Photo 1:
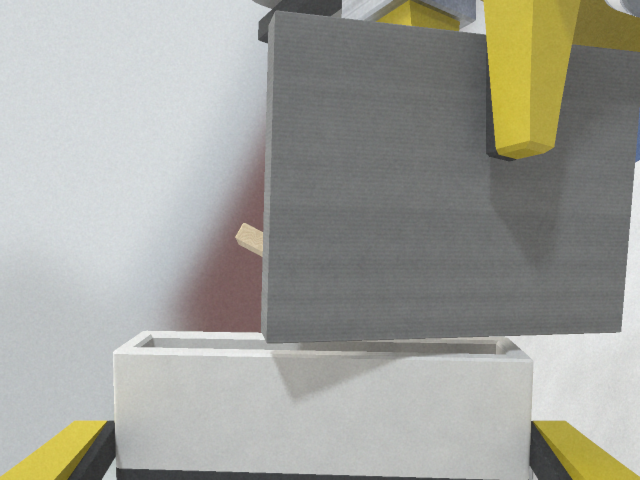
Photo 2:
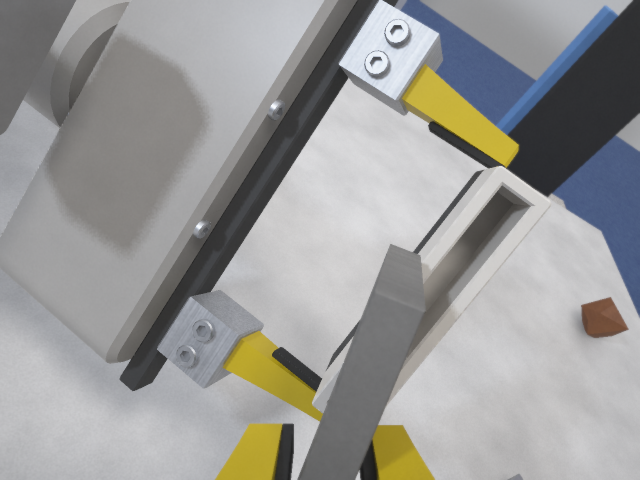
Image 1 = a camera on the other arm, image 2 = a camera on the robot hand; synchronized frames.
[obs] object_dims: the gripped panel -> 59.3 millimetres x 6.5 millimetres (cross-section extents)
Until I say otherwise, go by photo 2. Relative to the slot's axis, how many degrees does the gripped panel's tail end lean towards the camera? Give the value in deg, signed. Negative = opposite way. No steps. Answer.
-1
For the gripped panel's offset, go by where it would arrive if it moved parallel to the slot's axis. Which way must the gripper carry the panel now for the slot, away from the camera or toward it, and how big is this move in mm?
Toward the camera, 15.7 mm.
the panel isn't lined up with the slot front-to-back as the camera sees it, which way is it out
back, away from the camera
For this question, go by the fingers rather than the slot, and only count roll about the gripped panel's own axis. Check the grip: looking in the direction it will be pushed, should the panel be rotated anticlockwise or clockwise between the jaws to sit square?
It should be rotated anticlockwise between the jaws.
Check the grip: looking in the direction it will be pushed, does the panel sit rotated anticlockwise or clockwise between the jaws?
It sits rotated clockwise between the jaws.
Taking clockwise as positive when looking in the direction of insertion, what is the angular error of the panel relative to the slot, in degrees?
-16°
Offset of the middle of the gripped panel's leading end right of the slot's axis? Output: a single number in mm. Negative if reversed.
-13.5
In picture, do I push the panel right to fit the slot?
Yes
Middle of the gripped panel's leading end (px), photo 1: (448, 332)
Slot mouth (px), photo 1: (321, 343)
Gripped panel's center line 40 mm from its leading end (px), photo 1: (462, 76)
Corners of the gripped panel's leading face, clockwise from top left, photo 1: (260, 332), (592, 323), (621, 332), (266, 344)
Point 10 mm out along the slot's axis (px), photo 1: (321, 284)
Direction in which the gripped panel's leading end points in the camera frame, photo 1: [-0.03, 1.00, 0.08]
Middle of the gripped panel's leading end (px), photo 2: (354, 376)
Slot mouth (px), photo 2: (425, 309)
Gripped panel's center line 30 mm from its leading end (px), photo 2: (334, 446)
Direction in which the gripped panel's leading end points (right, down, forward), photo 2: [0.17, -0.12, 0.98]
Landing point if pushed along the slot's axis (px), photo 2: (355, 371)
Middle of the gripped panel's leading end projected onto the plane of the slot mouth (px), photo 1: (448, 351)
